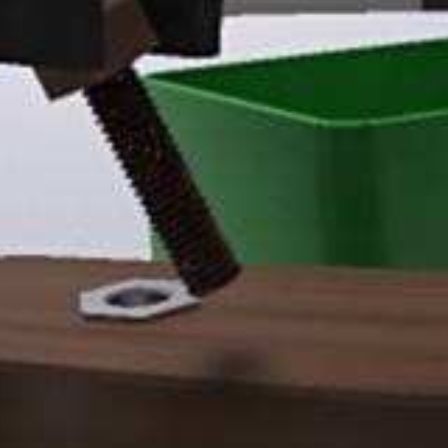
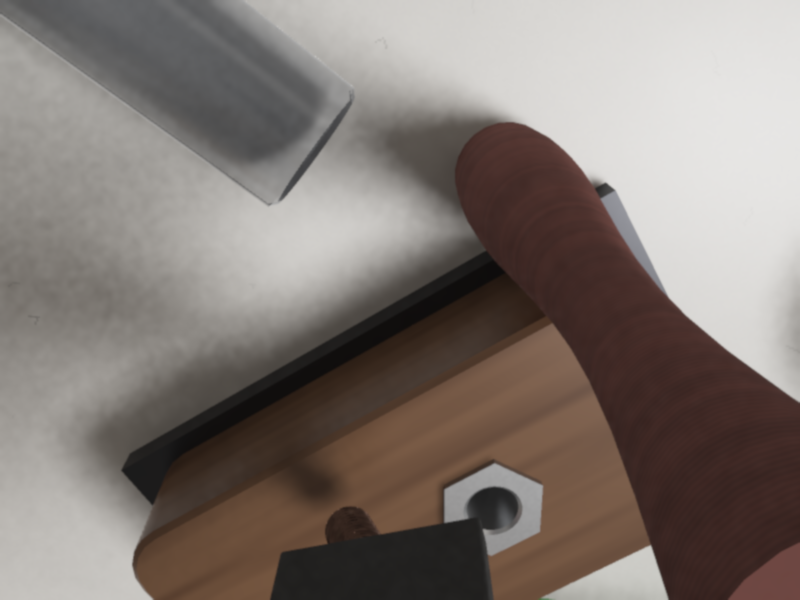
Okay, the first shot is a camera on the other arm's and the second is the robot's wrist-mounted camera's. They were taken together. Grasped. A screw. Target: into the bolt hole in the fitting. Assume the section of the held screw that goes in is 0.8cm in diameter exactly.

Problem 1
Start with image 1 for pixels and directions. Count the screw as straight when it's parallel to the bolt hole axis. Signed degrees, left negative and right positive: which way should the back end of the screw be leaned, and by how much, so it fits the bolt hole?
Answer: +23°
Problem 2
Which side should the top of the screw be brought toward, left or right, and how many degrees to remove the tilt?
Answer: Right, 23°
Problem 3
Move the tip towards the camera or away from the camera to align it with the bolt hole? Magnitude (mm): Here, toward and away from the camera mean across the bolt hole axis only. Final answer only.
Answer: away, 22.3 mm
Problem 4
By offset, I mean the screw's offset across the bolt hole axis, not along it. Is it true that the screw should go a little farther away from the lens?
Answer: Yes
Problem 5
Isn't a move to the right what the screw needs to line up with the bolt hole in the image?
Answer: No
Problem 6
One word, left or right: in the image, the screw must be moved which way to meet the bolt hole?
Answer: left
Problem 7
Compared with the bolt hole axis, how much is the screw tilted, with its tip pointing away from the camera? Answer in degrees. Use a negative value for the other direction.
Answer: 1
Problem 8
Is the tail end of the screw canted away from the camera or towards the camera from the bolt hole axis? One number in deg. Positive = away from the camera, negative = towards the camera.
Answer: -1
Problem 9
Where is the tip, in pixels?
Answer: (216, 282)
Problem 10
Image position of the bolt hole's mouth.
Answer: (138, 296)
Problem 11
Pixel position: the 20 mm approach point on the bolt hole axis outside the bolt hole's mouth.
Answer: (125, 161)
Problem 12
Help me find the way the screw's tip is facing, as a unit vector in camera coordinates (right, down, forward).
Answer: [0.45, 0.86, 0.24]
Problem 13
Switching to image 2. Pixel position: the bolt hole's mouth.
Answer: (493, 510)
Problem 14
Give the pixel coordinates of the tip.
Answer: (348, 529)
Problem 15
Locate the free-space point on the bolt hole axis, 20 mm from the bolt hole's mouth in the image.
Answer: (513, 595)
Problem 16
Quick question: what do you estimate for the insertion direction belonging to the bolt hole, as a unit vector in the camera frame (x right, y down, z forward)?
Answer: [-0.04, -0.38, 0.92]
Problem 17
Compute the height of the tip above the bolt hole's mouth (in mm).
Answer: 7.6 mm
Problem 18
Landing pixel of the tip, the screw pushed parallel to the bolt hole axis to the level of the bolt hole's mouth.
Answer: (349, 500)
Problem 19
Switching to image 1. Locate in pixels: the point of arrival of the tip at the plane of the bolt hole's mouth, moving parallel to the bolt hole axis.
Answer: (220, 339)
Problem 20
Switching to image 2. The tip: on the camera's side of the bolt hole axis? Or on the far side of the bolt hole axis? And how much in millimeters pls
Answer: camera's side, 5.3 mm
